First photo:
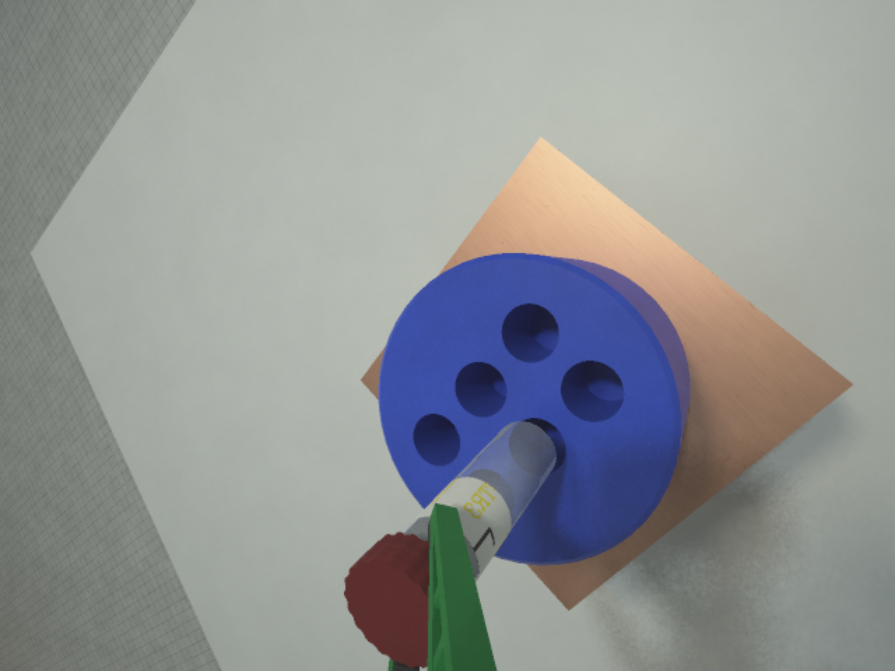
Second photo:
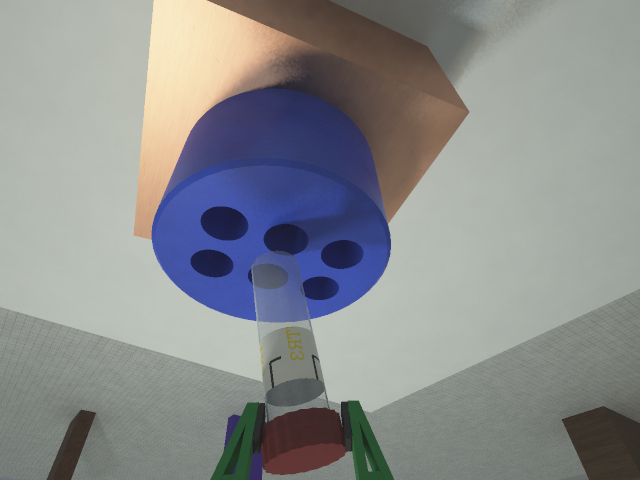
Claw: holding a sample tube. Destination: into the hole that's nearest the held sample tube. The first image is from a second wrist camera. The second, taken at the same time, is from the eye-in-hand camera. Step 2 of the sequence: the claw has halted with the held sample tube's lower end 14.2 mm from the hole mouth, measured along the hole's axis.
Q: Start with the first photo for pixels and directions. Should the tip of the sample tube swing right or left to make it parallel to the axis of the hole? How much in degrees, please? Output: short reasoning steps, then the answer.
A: Tip at [527, 448]
50 mm back along its center line: [446, 547]
If it were straight, that would be at [454, 514]
The difference has a component of 9.9 px left
At about 4.2 px/mm, that's 9.9 / 4.2 = 2.4 mm
Its rear end leans asin(2.4 / 50) = 3° that way, so its tip points right
Final answer: 3 deg left
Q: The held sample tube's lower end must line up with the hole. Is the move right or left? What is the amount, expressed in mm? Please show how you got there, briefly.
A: Tip at [527, 448], hole at [536, 446]
Gap along the axis ≈ 14.2 mm
Pushed straight in, it lands at [541, 436]
Its miss has a component of 4.6 px right
Scale that way ≈ 3.02 px/mm
Offset = 4.6 / 3.02 = 1.5 mm
Final answer: 1.5 mm left
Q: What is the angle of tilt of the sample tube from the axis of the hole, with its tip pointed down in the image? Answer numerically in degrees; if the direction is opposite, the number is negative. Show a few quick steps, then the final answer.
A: Tip at [527, 448]
50 mm back along its center line: [446, 547]
If it were straight, that would be at [454, 514]
The difference has a component of 37.0 px down in the image
At about 4.34 px/mm, that's 37.0 / 4.34 = 8.5 mm
Its rear end leans asin(8.5 / 50) = 10° that way, so its tip points up in the image
Final answer: -10
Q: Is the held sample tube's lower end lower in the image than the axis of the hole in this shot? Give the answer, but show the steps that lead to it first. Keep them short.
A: Tip at [527, 448], hole at [536, 446]
Gap along the axis ≈ 14.2 mm
Pushed straight in, it lands at [541, 436]
Its miss has a component of 11.5 px up in the image
Scale that way ≈ 2.99 px/mm
Offset = 11.5 / 2.99 = 3.8 mm
Final answer: No
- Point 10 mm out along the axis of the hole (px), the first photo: [526, 456]
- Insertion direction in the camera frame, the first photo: [0.46, -0.10, 0.88]
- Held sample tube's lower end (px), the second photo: [274, 265]
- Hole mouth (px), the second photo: [286, 240]
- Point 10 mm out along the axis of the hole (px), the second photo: [285, 257]
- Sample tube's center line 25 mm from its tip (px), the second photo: [283, 317]
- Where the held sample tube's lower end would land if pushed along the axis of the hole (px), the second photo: [276, 240]
